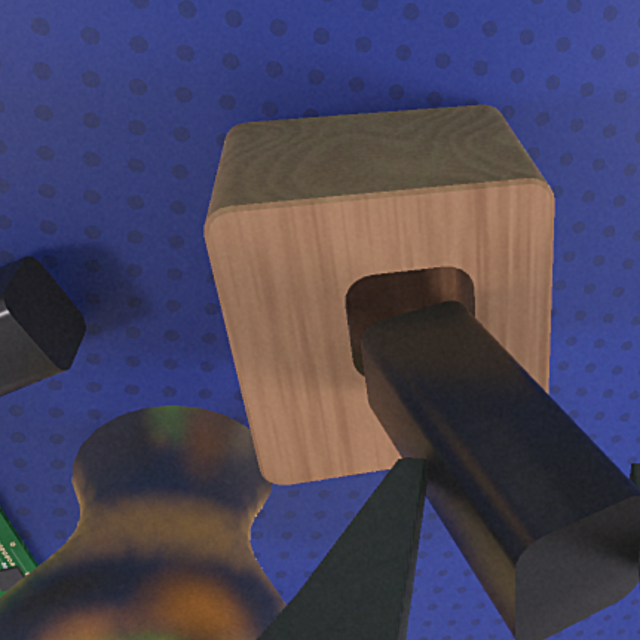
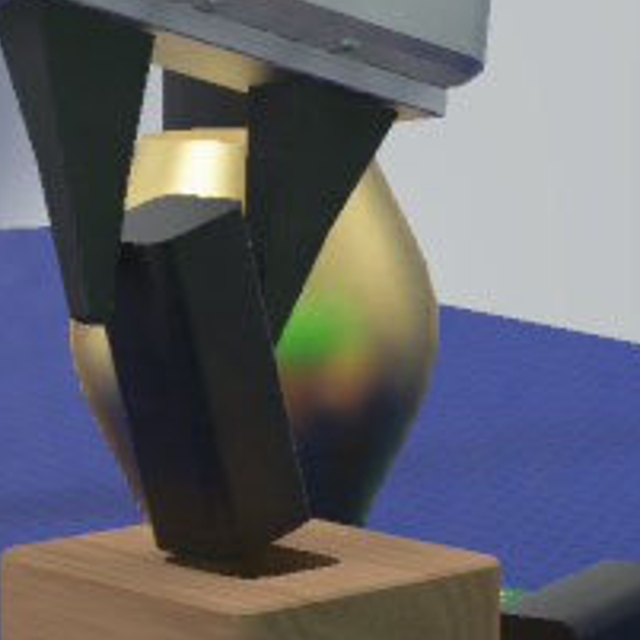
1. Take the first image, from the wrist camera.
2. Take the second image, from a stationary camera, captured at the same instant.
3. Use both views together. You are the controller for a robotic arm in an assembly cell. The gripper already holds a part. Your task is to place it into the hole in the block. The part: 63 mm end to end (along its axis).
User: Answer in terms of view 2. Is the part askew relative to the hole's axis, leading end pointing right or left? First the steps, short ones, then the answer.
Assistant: Leading end at (233, 531)
50 mm back along its center line: (176, 283)
If it were straight, that would be at (232, 266)
The difference has a component of 55.0 px left
At about 5.41 px/mm, that's 55.0 / 5.41 = 10.2 mm
Its rear end leans asin(10.2 / 50) = 12° that way, so its leading end points right
Final answer: Right
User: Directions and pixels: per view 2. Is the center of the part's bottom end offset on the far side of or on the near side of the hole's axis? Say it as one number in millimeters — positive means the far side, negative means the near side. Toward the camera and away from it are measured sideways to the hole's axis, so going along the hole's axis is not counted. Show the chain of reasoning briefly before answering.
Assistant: View 2: leading end at (233, 531), hole at (251, 560)
View 1: leading end at (417, 357), hole at (413, 325)
Let g be the gap along the axis, d the offset away from view 2's camera, and s the offset to the right in view 2
s ≈ -3.5 mm
In view 2 it looks 5.4 mm out along the axis: 0.98 g + 0.2 d = 5.4
In view 1 it looks -0.5 mm across the axis (right is positive): -0.75 d - 0.66 s = -0.5
Solving: g = 4.7 mm, d = 3.7 mm
Final answer: 3.7
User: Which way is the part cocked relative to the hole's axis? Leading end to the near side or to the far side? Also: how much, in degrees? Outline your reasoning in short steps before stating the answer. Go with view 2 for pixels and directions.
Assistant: If it were straight, the part would be seen about 79° from end-on
It's seen about 68° from end-on
Its rear end leans 79 - 68 = 11° to the near side, so its leading end points to the far side
Final answer: Far side, 11 degrees
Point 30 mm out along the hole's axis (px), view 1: (432, 415)
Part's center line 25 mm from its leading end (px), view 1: (470, 426)
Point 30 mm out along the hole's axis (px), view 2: (251, 401)
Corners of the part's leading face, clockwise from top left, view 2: (146, 547), (235, 497), (320, 515), (230, 567)
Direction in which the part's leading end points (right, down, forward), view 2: [0.22, 0.94, 0.28]
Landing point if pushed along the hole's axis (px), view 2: (233, 556)
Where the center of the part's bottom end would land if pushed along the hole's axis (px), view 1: (415, 344)
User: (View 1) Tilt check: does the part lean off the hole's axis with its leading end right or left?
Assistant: Left
